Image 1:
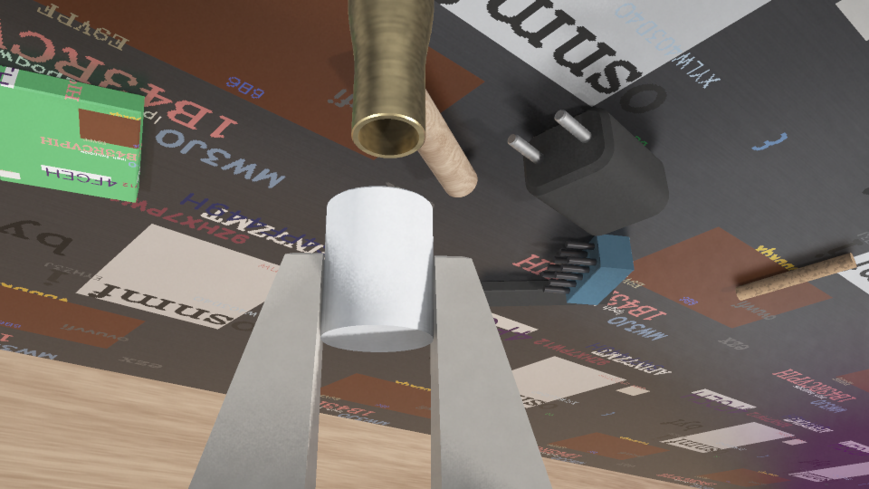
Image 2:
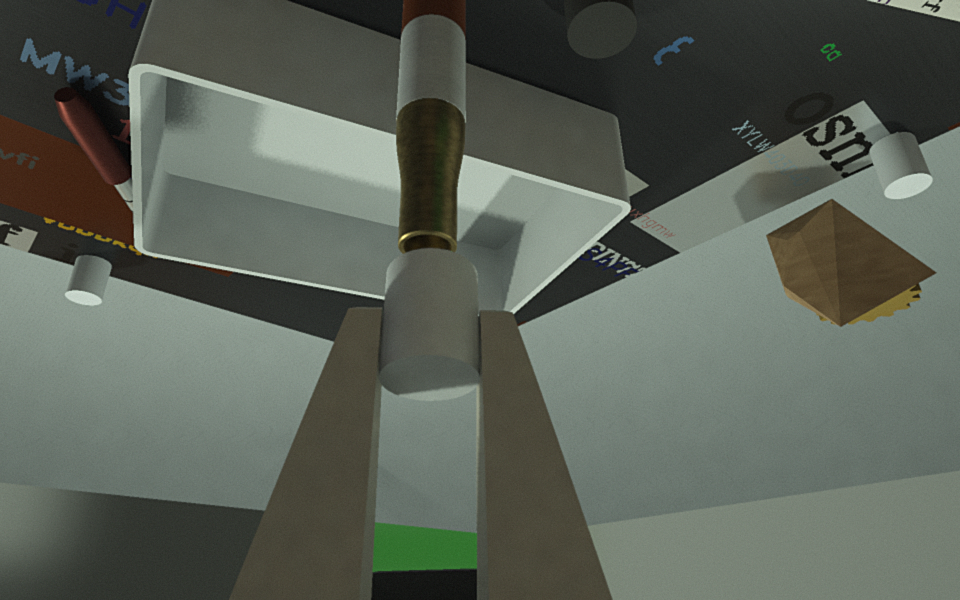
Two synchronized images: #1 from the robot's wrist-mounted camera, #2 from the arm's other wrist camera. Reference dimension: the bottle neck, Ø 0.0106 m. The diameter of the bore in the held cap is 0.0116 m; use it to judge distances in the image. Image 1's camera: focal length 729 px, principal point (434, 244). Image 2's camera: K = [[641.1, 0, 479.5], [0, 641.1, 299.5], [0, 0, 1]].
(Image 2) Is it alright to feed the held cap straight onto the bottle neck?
No. Tilt the held cap's rear end 7° away from the camera, pivoting on its leading end. Shift the held cap 0.9 mm left and 5.2 mm away from the camera. Then slide it straight on.
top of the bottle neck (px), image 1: (388, 137)
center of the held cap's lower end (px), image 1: (380, 208)
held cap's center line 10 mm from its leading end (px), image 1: (378, 274)
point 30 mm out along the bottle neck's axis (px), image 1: (384, 337)
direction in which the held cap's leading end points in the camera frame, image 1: [-0.01, -0.93, 0.36]
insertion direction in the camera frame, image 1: [-0.01, -0.88, 0.47]
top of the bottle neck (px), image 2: (427, 247)
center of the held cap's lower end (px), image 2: (432, 275)
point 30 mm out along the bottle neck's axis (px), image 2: (422, 410)
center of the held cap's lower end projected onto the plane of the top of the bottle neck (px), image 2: (433, 231)
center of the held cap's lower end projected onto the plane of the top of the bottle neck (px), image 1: (381, 158)
